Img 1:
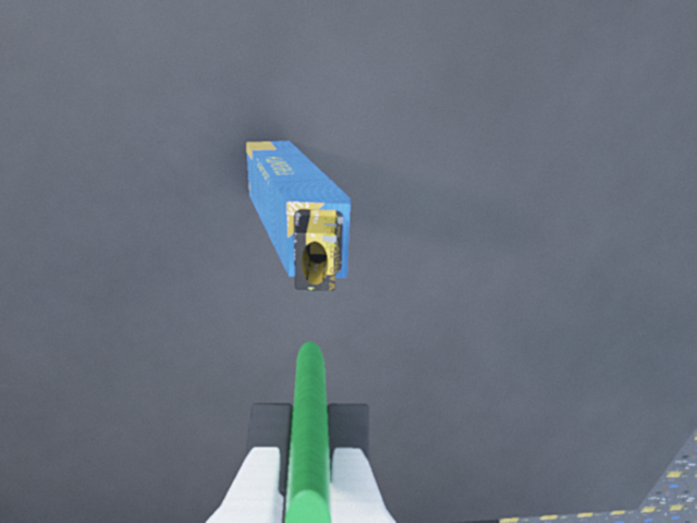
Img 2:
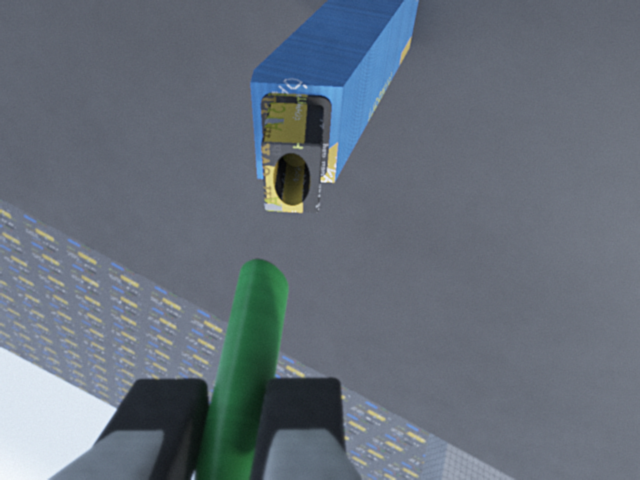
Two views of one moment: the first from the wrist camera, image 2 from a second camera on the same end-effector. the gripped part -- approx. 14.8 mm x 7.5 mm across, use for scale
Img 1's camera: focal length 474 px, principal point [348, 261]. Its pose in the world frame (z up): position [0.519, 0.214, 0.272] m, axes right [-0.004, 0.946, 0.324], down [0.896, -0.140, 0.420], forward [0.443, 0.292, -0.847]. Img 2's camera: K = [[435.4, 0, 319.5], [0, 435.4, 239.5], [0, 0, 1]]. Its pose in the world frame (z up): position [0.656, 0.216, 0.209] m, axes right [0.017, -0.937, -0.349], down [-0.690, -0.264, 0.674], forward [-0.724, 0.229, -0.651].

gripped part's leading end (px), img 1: [310, 365]
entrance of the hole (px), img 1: [314, 263]
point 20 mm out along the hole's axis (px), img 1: [310, 292]
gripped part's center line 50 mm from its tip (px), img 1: [309, 506]
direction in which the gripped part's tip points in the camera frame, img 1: [-0.07, -0.27, 0.96]
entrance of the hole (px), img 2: [291, 180]
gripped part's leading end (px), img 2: [265, 281]
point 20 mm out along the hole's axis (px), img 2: [285, 242]
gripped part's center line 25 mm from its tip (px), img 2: [232, 455]
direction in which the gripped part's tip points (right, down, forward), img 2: [0.10, -0.84, 0.54]
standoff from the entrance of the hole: 39.4 mm
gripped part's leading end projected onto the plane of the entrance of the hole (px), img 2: [284, 138]
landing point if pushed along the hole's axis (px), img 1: [319, 293]
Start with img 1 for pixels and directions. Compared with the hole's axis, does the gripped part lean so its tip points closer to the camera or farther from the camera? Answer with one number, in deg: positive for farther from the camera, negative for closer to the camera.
10.8
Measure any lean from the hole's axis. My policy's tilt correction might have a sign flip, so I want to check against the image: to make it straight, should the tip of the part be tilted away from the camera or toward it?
The tip should be tilted toward the camera.
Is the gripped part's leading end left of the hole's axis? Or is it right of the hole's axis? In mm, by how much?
right, 2.9 mm
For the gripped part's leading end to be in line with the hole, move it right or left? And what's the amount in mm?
left, 2.9 mm
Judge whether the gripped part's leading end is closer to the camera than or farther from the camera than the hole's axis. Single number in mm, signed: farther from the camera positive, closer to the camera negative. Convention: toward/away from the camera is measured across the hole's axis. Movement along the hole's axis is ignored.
11.5
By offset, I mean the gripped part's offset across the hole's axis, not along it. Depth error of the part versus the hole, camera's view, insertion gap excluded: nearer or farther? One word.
farther
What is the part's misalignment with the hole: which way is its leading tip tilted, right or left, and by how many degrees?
Left, 2.8 degrees
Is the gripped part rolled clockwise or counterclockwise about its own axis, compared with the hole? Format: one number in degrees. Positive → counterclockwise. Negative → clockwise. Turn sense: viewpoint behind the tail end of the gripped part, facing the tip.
3.0
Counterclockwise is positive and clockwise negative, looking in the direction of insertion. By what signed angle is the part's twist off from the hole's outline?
+3.0°
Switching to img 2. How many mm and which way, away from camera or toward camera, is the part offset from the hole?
11.6 mm toward the camera.
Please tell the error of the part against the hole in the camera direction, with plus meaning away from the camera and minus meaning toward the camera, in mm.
-11.6 mm
